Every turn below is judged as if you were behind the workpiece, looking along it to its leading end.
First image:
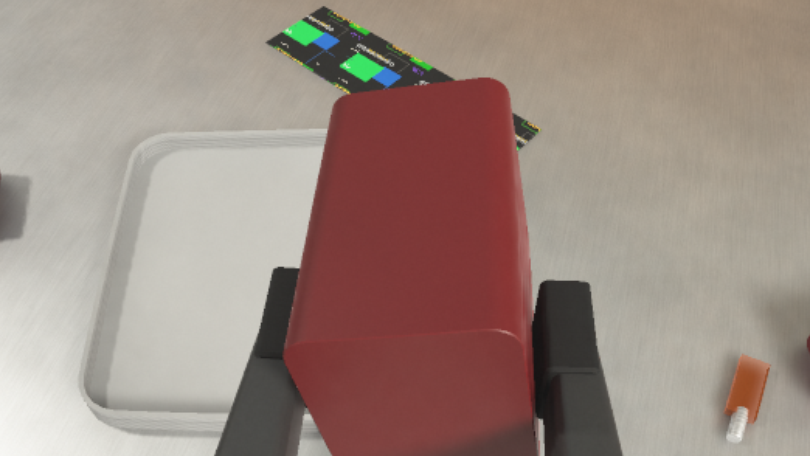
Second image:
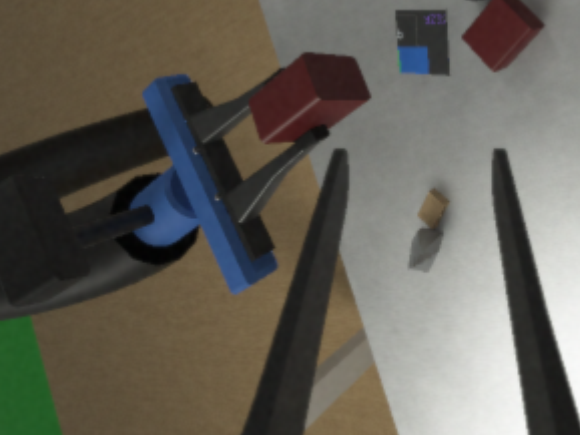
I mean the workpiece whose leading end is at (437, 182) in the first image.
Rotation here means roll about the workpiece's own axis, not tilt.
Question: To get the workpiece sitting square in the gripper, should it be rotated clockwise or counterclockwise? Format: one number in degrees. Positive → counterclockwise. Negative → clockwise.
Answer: -11

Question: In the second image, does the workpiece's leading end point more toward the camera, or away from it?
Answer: Toward

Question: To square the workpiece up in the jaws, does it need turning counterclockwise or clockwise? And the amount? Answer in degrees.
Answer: 11° clockwise
